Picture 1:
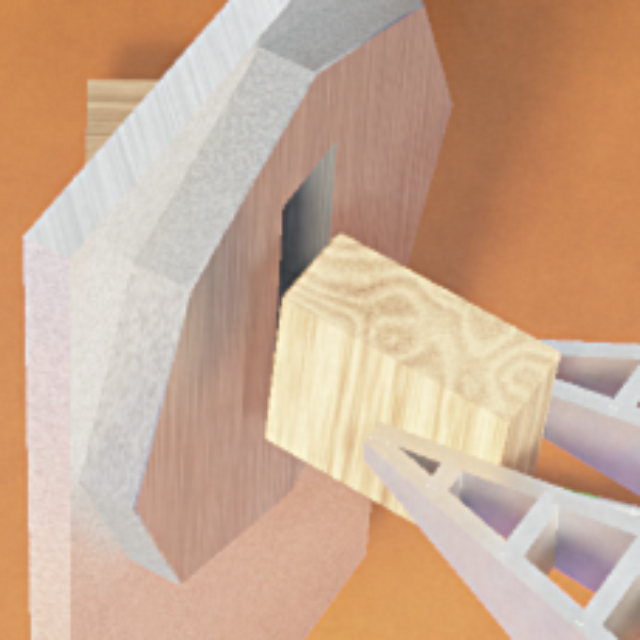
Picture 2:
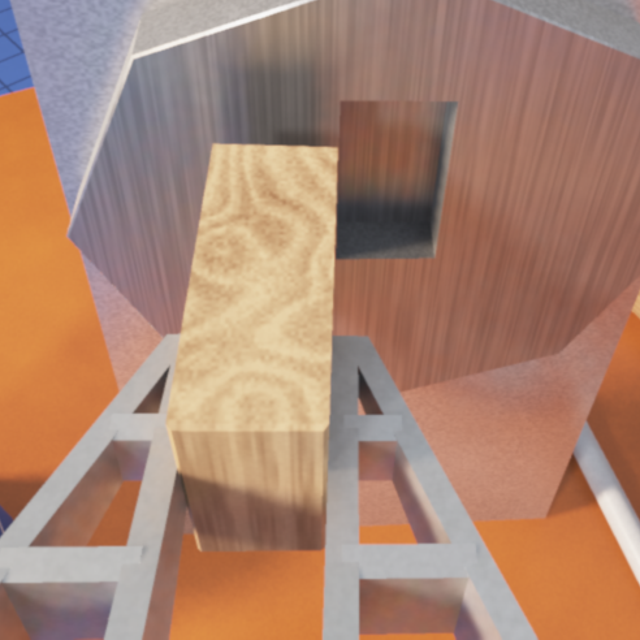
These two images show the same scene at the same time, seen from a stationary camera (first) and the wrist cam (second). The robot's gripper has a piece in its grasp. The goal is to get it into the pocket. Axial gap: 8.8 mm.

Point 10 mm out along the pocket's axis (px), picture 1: (360, 274)
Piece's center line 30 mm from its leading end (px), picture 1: (467, 428)

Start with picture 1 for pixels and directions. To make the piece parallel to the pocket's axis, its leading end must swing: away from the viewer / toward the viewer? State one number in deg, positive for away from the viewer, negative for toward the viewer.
1

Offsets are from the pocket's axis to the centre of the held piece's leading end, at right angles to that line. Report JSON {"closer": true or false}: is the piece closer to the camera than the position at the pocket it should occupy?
{"closer": true}

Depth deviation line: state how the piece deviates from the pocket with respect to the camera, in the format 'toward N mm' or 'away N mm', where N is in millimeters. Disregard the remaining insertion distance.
toward 11.4 mm
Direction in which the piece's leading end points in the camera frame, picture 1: [-0.82, -0.43, 0.38]
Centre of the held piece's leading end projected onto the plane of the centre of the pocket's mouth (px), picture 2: (281, 181)
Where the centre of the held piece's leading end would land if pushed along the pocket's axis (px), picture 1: (251, 312)
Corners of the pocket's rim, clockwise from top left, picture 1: (337, 139), (326, 288), (274, 354), (282, 206)
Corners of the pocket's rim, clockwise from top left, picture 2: (340, 100), (458, 101), (434, 258), (335, 259)
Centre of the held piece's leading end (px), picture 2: (279, 225)
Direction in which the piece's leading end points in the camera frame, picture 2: [-0.04, -0.72, 0.70]
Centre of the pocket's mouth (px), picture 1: (305, 248)

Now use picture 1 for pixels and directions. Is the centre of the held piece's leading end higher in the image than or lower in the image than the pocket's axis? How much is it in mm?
Lower, 12.6 mm

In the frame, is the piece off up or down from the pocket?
down
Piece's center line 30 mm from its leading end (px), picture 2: (262, 421)
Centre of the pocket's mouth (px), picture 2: (392, 186)
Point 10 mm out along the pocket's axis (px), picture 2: (396, 236)
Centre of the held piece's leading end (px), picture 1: (300, 335)

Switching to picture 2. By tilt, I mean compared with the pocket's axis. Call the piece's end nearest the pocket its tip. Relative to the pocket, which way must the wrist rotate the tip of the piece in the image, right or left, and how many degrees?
Left, 2 degrees

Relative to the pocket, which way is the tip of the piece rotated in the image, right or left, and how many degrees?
Right, 2 degrees
